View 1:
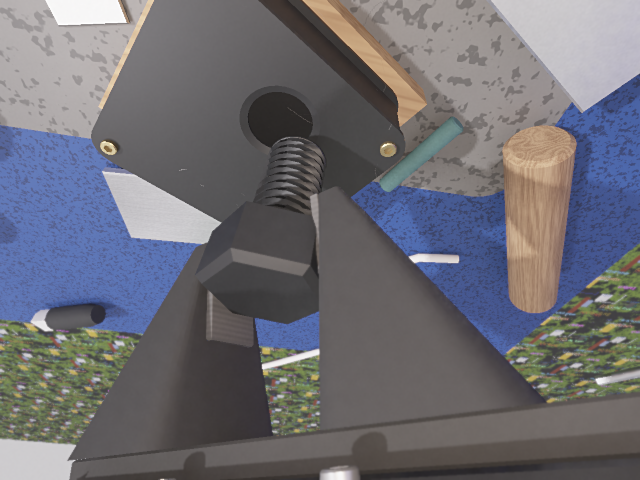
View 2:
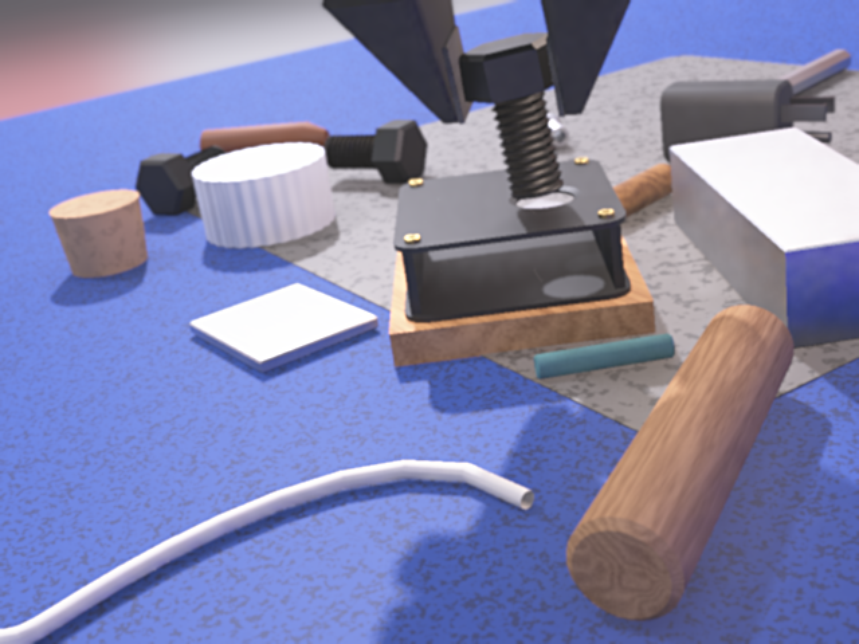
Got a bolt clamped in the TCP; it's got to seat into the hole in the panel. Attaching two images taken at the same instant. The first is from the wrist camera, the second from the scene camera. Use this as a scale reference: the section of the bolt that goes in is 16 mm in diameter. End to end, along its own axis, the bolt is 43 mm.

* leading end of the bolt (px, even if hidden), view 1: (298, 158)

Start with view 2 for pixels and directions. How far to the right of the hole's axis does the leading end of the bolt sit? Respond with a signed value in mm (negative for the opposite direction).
-1.9

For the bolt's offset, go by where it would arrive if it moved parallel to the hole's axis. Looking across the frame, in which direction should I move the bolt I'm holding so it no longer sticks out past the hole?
To the right.
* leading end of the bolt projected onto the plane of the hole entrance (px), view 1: (299, 148)
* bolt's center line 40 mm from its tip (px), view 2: (507, 52)
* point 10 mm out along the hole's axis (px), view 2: (541, 163)
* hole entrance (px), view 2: (544, 196)
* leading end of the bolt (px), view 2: (537, 190)
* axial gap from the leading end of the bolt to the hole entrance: 4.5 mm
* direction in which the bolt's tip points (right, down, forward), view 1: [0.13, -0.79, 0.61]

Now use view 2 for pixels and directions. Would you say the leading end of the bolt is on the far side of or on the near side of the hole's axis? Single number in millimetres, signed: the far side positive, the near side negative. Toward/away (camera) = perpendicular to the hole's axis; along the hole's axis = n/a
-8.6
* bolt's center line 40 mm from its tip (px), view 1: (266, 285)
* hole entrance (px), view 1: (280, 124)

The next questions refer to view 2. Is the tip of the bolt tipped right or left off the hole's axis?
right

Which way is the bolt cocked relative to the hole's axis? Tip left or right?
right
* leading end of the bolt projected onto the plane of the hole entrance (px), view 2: (539, 205)

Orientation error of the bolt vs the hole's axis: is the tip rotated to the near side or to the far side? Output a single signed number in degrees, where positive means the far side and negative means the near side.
-1

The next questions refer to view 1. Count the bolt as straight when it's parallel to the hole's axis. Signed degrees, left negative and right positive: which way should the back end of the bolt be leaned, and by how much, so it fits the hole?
+4°

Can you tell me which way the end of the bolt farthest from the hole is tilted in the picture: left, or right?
Left
